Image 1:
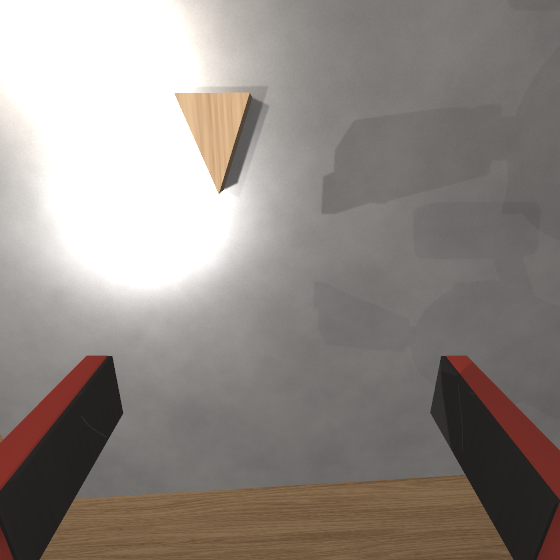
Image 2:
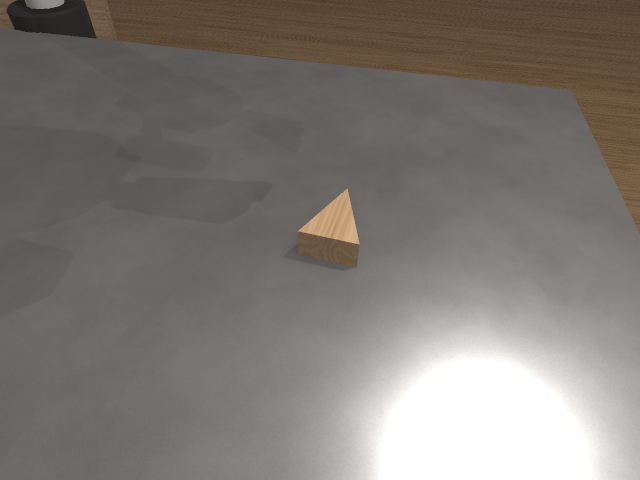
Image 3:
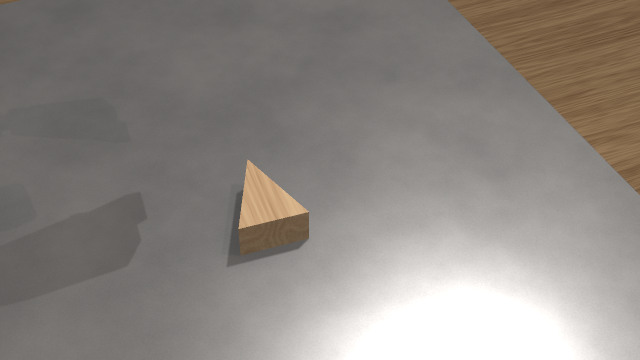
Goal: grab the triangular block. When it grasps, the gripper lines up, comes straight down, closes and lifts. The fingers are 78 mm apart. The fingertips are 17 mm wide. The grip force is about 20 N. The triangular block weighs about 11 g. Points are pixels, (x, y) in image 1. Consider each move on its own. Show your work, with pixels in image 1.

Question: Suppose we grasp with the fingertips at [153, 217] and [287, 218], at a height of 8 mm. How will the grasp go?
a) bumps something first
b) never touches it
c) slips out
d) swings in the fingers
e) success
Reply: Way in: clear.
Between the pads: nothing. They close 7 mm to the side of it.
Answer: b

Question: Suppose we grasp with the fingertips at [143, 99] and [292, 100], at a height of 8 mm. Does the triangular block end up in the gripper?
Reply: Way in: clear.
The fingers overlap it by 12 mm from their tips.
Width at the pads: 36 mm
Once gripped, the pads press on it head-on.
Weight: about 11 g
Center of mass: [217, 129], 13 mm horizontally from the middle of where it's gripped
The pads can hold that.
Answer: Yes

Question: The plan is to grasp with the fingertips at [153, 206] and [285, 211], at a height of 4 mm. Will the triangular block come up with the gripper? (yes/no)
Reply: Way in: clear.
Between the pads: nothing. They close 2 mm to the side of it.
Answer: no

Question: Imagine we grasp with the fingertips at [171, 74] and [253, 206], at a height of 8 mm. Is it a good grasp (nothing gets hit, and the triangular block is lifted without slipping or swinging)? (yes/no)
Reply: Way in: clear.
The fingers overlap it by 11 mm from their tips.
Width at the pads: 50 mm
Once gripped, the pads press on it about 10° from head-on.
Weight: about 11 g
Center of mass: [217, 129], 6 mm horizontally from the middle of where it's gripped
The pads can hold that.
Answer: yes

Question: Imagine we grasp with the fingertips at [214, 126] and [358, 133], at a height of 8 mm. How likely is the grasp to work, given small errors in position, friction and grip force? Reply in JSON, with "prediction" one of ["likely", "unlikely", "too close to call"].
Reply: Way in: a finger hits the triangular block at [209, 143].
Answer: {"prediction": "unlikely"}

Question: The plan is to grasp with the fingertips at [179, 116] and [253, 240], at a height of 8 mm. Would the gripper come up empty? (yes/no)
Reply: Way in: a finger hits the triangular block at [181, 108].
Answer: yes
